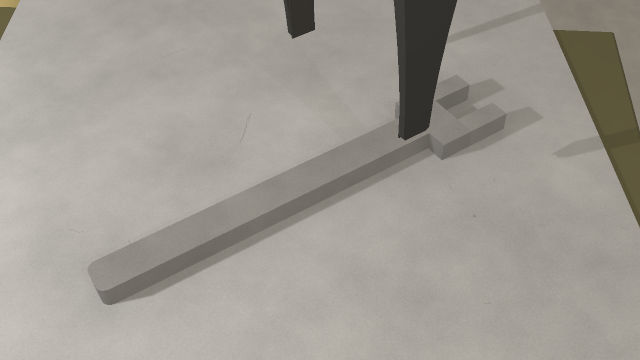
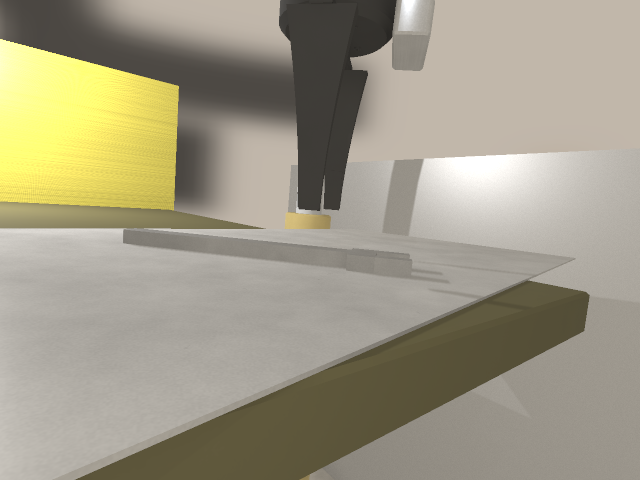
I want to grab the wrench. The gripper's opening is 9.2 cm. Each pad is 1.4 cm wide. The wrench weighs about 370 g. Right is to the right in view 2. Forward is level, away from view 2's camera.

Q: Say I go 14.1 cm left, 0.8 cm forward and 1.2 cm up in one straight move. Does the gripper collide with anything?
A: No
